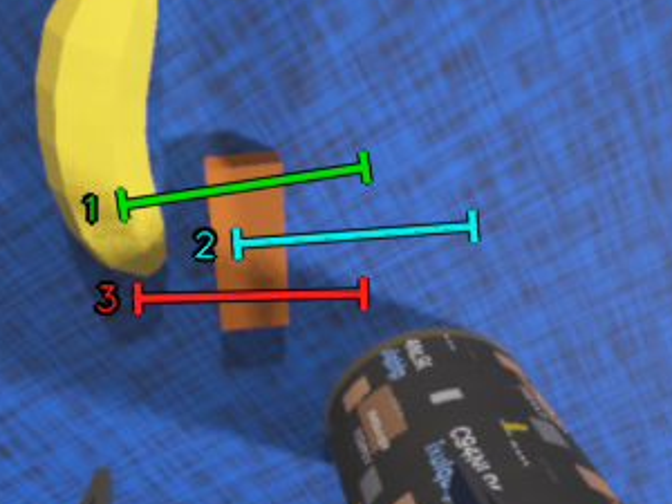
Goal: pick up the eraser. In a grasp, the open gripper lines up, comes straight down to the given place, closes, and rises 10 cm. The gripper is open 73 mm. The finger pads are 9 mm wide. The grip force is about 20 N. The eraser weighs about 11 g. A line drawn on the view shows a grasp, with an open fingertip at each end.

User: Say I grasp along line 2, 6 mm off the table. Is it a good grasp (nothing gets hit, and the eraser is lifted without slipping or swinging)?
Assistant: No
